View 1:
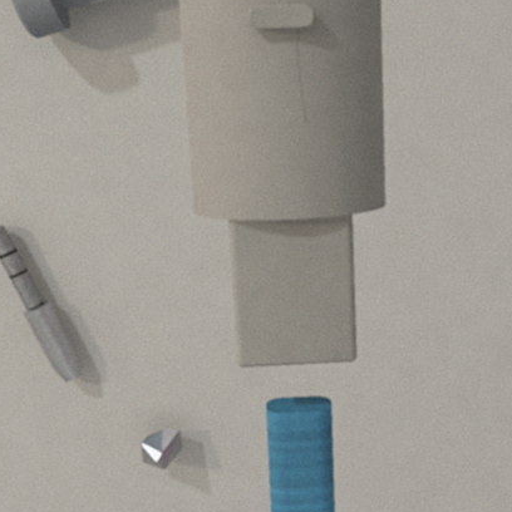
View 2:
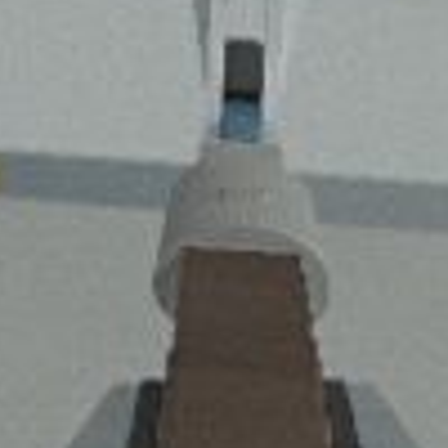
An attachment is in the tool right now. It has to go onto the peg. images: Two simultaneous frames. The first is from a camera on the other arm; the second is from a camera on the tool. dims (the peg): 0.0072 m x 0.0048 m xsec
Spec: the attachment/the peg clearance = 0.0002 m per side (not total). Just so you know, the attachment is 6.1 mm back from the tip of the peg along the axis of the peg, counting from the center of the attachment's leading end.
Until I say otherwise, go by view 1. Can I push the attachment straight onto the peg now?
Yes. It's lined up and straight, so slide it straight on.

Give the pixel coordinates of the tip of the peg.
(298, 404)

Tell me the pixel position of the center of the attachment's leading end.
(296, 350)

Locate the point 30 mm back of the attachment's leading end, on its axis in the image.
(283, 65)

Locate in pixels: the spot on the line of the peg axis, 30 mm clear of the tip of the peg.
(288, 127)

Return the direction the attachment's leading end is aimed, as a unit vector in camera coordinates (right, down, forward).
[0.03, 0.97, 0.24]

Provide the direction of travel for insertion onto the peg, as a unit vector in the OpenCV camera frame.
[0.02, 0.97, 0.24]

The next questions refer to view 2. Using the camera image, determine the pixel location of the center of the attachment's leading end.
(239, 175)

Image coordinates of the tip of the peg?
(239, 164)

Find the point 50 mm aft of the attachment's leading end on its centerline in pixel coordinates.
(241, 299)

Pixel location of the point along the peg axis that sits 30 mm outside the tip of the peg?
(239, 224)

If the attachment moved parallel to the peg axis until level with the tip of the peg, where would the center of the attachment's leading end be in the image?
(239, 164)

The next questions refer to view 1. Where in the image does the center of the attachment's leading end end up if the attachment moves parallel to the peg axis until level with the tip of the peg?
(298, 404)
